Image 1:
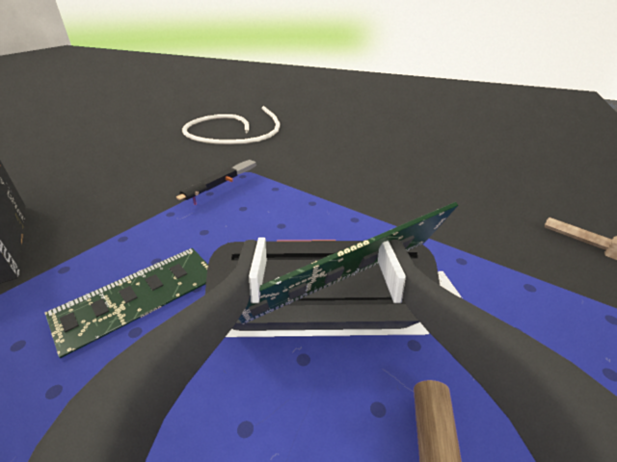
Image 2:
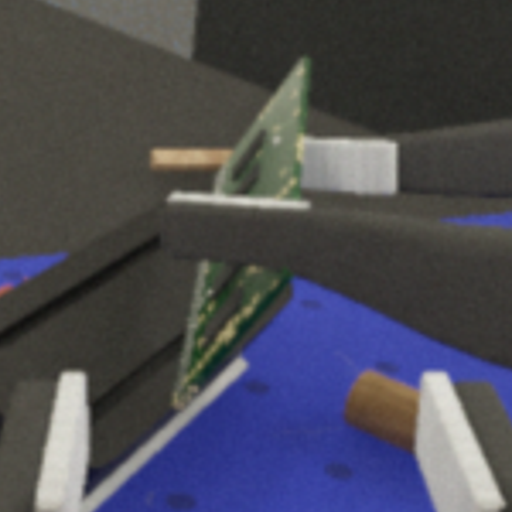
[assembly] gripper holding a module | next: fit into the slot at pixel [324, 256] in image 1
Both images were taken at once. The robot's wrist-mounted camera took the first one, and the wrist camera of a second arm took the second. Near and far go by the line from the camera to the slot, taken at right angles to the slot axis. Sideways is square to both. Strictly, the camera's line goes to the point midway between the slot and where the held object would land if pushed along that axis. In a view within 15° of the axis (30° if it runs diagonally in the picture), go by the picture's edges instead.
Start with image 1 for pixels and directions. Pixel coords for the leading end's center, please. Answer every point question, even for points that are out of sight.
[337, 280]

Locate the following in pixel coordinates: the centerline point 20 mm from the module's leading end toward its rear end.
[344, 263]

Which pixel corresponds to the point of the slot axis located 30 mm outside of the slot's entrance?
[330, 229]

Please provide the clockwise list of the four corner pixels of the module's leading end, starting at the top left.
[245, 318], [418, 241], [420, 245], [247, 322]

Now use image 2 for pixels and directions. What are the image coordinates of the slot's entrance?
[115, 268]

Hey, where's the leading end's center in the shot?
[201, 275]

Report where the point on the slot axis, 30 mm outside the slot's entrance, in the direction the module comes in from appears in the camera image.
[198, 162]

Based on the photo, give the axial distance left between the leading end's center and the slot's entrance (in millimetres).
11

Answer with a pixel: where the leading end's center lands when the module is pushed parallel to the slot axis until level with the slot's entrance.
[172, 309]

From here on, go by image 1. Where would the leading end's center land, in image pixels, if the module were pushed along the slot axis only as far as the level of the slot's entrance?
[335, 286]

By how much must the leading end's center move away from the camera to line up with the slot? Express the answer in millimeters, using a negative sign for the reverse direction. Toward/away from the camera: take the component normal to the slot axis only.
11

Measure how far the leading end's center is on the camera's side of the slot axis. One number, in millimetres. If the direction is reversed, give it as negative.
11

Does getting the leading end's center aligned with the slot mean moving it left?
yes

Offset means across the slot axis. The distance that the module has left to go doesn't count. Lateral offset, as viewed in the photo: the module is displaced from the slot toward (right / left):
Right

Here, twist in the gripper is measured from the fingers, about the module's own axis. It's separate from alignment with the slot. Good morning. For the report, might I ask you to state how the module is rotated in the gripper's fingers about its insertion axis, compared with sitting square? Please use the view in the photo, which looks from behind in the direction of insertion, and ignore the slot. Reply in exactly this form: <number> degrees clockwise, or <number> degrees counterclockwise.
24.5 degrees counterclockwise

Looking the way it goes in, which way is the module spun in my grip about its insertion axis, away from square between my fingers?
Counterclockwise

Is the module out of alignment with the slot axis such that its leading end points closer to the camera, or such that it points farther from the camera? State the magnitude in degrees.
2.2° closer

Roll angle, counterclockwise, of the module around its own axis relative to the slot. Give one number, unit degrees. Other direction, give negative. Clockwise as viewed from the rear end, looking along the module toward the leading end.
23.8

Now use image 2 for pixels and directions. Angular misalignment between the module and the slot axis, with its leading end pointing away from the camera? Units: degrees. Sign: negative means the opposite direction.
-1.2

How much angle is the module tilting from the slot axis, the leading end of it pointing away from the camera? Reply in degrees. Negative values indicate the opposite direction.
-1.2
